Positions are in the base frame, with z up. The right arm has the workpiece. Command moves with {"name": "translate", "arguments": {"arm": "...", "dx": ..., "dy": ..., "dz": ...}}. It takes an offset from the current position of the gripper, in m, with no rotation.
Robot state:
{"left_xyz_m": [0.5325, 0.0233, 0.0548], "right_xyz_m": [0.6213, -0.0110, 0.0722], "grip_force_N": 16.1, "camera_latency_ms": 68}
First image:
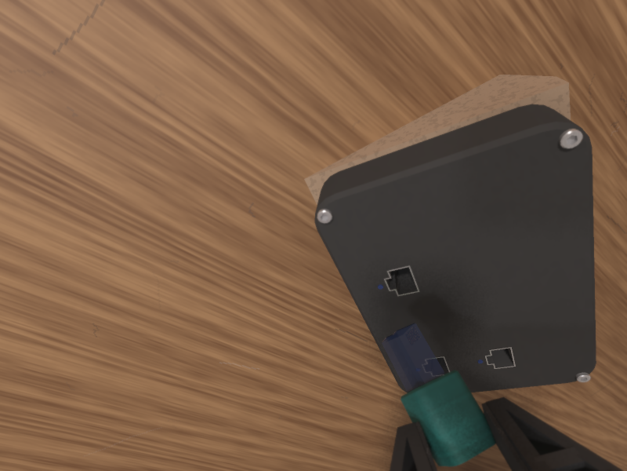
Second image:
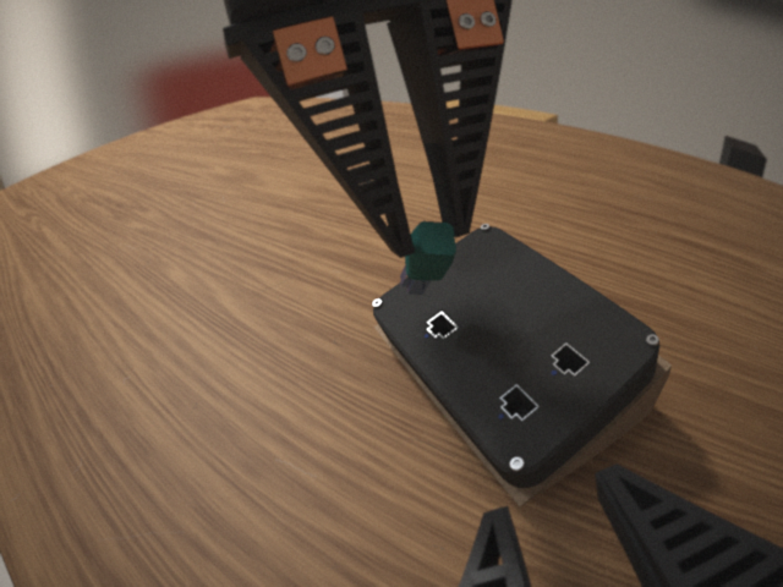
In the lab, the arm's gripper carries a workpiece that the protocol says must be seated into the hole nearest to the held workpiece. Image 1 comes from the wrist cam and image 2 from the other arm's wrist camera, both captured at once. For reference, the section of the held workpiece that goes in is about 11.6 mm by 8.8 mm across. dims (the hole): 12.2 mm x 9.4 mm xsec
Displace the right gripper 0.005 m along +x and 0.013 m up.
{"name": "translate", "arguments": {"arm": "right", "dx": 0.0050, "dy": 0.0000, "dz": 0.0130}}
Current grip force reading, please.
16.1 N
